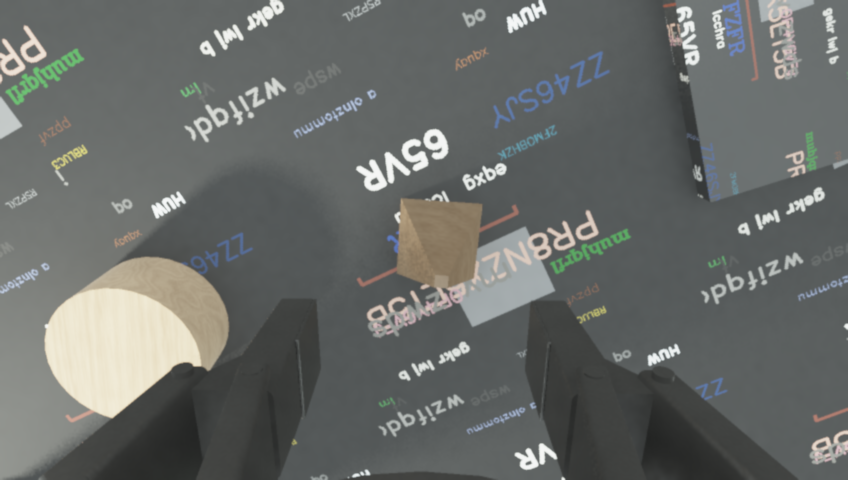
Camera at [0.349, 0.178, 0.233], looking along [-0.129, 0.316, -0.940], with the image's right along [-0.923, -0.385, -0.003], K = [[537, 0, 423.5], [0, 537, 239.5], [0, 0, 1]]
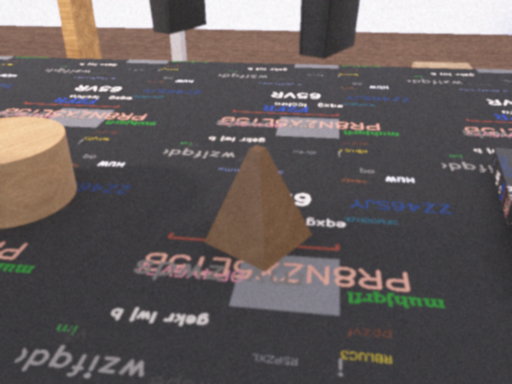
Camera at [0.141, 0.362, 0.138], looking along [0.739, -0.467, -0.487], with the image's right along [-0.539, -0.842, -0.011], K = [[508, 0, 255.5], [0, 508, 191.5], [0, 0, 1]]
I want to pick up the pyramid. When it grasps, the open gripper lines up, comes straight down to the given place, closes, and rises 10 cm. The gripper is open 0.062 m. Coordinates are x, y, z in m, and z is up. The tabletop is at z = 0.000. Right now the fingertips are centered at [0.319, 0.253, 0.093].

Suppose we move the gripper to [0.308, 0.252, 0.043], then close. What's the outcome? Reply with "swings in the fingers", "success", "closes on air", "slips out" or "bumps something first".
success

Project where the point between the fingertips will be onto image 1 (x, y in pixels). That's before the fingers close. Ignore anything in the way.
[450, 278]

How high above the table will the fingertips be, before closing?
0.043 m
